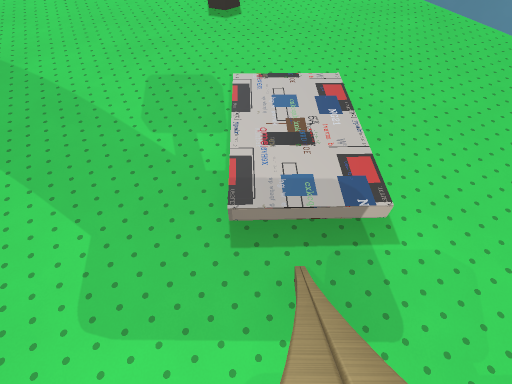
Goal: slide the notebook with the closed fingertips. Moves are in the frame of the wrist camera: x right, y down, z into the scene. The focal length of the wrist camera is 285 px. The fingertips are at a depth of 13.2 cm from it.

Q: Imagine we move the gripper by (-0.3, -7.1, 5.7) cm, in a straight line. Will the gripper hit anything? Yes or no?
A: Yes

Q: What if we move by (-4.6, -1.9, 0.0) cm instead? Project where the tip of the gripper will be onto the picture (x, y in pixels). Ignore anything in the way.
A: (198, 230)

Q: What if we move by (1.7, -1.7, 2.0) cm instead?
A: (326, 229)

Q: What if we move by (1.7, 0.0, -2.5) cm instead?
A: (353, 290)

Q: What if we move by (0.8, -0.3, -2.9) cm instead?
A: (334, 288)
